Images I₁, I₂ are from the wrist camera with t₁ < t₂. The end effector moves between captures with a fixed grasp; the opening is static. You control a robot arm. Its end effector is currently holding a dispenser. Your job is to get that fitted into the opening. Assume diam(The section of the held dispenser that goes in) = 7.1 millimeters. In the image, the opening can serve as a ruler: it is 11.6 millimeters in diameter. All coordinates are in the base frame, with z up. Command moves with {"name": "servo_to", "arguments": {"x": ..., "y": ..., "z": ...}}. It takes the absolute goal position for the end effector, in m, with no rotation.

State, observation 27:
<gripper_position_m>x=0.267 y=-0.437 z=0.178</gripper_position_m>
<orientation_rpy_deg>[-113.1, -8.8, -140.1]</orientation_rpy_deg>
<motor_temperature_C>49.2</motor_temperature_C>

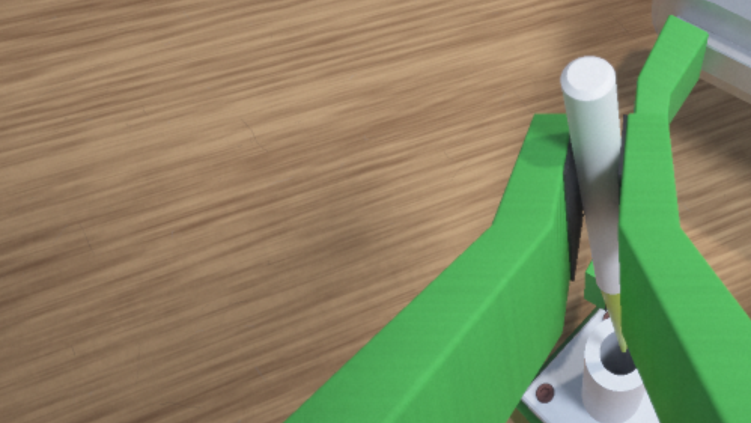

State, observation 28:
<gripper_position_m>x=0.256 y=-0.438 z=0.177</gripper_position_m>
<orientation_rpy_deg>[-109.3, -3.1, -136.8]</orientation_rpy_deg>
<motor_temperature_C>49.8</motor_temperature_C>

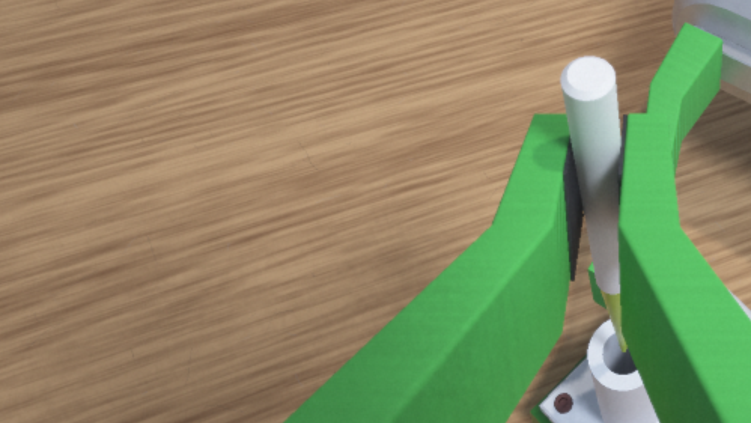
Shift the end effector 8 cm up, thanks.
{"name": "servo_to", "arguments": {"x": 0.256, "y": -0.438, "z": 0.257}}
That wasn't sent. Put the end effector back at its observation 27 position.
{"name": "servo_to", "arguments": {"x": 0.267, "y": -0.437, "z": 0.178}}
